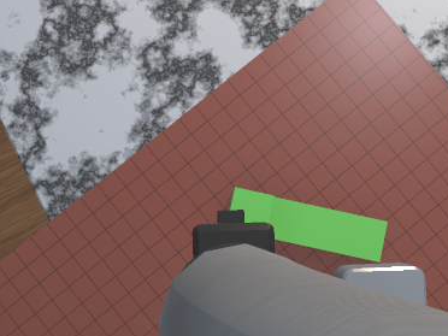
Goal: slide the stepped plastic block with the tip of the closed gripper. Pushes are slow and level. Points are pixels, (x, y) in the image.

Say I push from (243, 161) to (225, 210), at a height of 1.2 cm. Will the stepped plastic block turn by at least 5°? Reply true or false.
true
